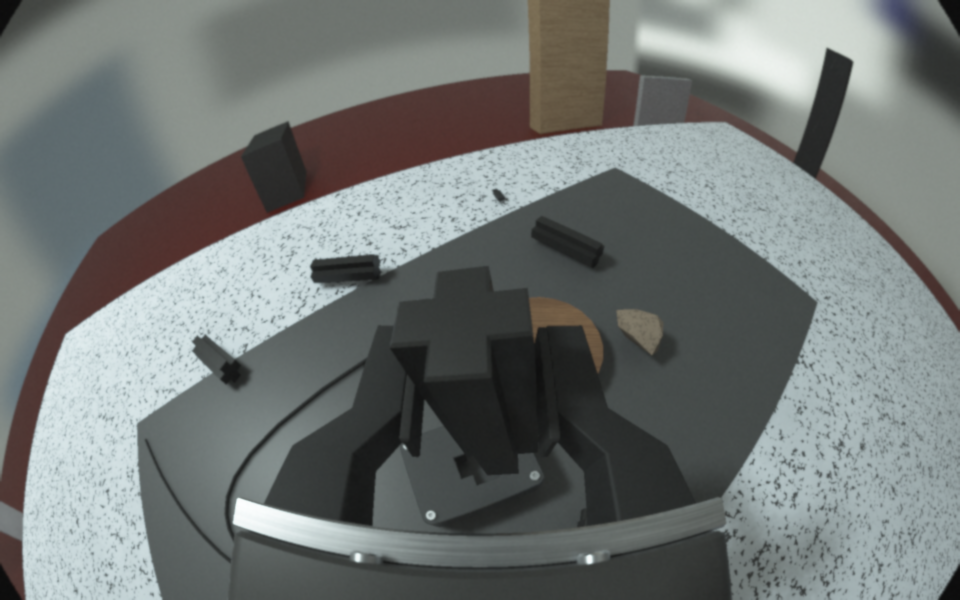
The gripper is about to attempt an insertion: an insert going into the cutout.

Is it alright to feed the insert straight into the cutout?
No. Tilt the insert's top 5.0° right, pivoting on its tip. Roll it 21.4° counterclockwise, as seen from its top. Move the insert 13.6 mm left and 14.3 mm toward the top of the picture. Then push it straight in.
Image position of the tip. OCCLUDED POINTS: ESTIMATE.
[502, 441]
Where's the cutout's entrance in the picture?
[479, 459]
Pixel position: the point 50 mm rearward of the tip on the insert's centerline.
[478, 371]
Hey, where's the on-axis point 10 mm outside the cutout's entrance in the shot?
[478, 455]
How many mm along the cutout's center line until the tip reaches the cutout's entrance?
Hard to tell when looking along the axis: roughly 78 to 100 mm. A look from the side would help.
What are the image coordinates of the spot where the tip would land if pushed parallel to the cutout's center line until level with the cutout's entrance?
[504, 483]
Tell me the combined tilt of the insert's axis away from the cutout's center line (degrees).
5.0°
